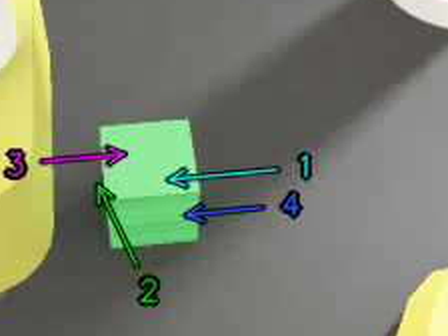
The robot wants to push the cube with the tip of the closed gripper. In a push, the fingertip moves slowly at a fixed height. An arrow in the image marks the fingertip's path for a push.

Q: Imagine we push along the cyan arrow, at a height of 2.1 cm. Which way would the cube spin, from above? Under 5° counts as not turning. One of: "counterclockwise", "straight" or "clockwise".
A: straight

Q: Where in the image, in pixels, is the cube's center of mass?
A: [149, 184]

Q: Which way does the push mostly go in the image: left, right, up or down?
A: left

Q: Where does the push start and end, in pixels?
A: From [277, 169] to [169, 179]
